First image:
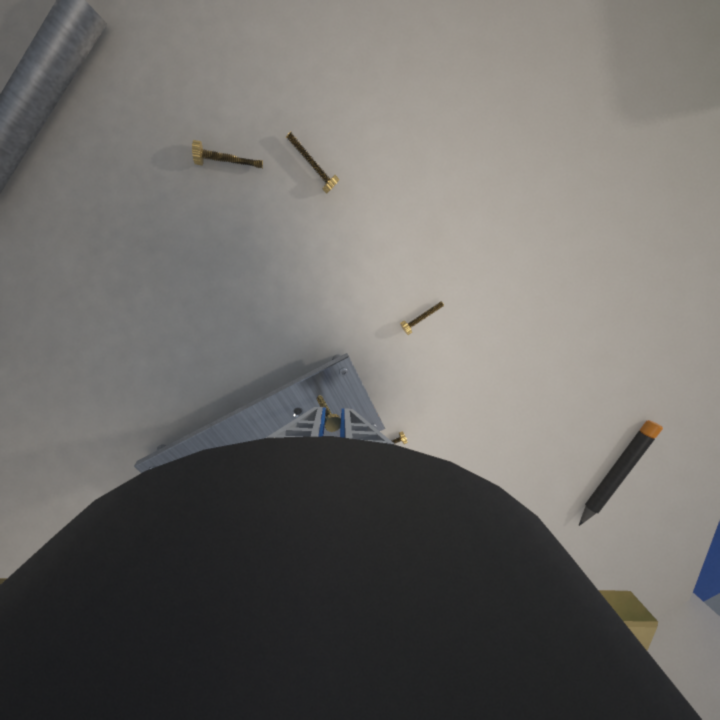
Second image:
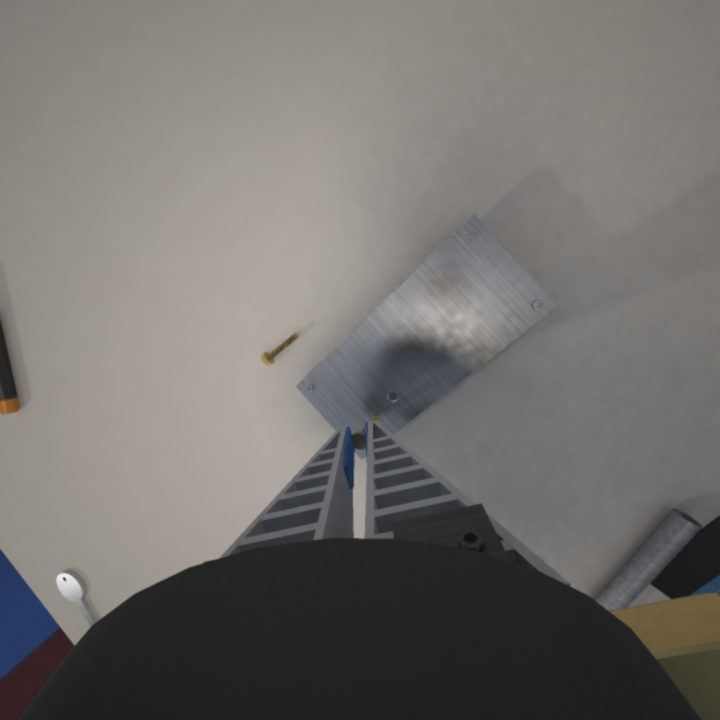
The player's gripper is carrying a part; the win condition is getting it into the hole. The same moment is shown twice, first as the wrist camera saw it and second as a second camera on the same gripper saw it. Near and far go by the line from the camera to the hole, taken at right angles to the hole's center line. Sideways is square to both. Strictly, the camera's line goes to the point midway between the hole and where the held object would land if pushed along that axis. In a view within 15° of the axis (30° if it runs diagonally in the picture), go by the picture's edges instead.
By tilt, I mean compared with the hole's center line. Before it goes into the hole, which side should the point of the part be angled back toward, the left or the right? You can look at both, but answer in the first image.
It should be angled back toward the right.
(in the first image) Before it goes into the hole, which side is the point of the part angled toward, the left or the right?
It's angled toward the left.
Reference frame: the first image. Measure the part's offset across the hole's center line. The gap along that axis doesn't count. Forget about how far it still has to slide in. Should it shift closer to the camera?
No
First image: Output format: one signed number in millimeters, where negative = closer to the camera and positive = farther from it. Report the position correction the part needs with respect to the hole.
6
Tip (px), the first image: (319, 398)
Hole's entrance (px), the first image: (297, 412)
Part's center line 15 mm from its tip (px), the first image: (328, 415)
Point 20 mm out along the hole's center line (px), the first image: (301, 439)
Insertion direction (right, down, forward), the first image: [-0.25, -0.40, 0.88]
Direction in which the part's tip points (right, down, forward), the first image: [-0.36, -0.37, 0.86]
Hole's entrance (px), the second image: (392, 396)
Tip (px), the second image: (375, 417)
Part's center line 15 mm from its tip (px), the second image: (365, 432)
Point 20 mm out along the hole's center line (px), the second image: (384, 412)
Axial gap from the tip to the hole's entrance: 0.1 cm
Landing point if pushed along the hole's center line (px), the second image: (376, 416)
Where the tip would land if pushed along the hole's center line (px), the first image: (319, 396)
